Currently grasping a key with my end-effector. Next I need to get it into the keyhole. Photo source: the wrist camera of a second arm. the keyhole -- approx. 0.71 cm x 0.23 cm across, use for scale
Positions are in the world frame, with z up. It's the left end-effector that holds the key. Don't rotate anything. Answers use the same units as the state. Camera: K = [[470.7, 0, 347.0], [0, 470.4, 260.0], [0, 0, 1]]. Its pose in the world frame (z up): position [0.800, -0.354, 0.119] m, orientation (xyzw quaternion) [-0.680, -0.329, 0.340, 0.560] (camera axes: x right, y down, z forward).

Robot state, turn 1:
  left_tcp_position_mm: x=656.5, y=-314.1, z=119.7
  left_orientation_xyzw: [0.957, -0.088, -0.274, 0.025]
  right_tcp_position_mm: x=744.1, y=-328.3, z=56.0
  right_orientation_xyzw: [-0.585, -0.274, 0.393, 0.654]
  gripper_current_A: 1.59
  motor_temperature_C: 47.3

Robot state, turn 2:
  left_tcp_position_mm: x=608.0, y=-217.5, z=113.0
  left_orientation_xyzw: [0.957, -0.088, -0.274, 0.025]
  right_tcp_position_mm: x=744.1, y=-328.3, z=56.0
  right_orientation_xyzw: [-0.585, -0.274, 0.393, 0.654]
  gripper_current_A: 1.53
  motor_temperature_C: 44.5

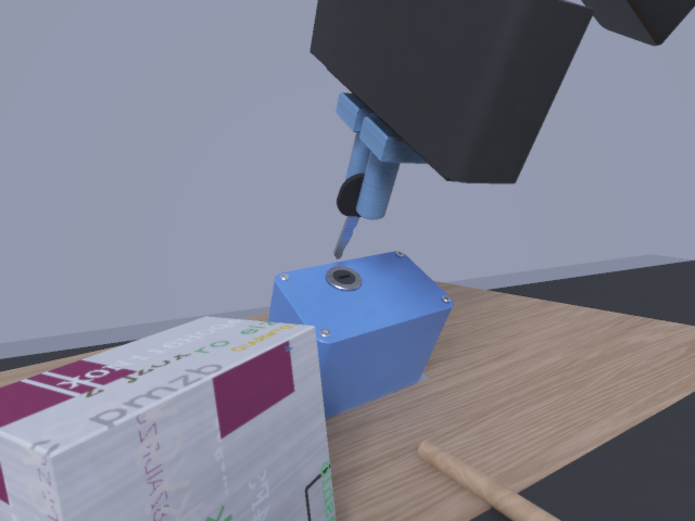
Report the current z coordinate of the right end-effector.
56.0 mm

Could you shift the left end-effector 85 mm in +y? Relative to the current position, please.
x=0.0, y=85.0, z=0.0
